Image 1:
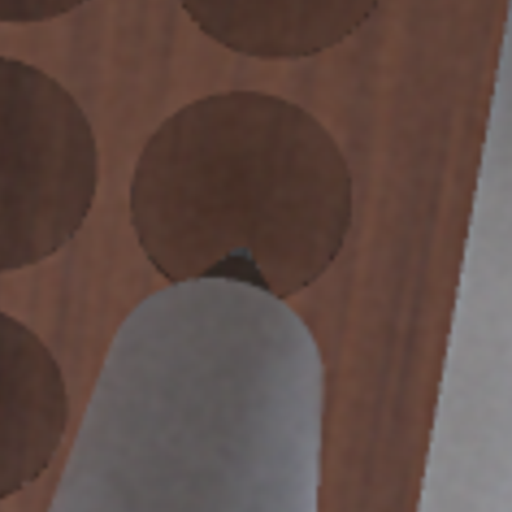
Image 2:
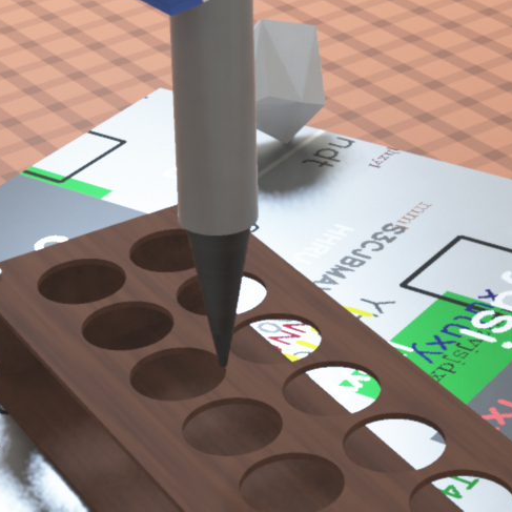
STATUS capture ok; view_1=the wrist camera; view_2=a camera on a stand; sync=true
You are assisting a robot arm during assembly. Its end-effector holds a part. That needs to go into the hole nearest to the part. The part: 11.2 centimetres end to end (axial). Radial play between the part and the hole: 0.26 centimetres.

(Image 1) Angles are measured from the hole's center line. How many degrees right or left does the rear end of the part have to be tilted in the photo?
3.5° right.
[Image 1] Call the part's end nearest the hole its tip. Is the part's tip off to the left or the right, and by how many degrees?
The right, 3.5°
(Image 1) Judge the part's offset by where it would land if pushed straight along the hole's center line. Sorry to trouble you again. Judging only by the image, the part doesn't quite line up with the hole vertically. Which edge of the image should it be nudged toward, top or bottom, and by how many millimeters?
Top, 1.4 mm
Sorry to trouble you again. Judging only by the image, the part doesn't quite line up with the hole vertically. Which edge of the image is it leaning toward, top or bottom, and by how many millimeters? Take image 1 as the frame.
Bottom, 1.4 mm
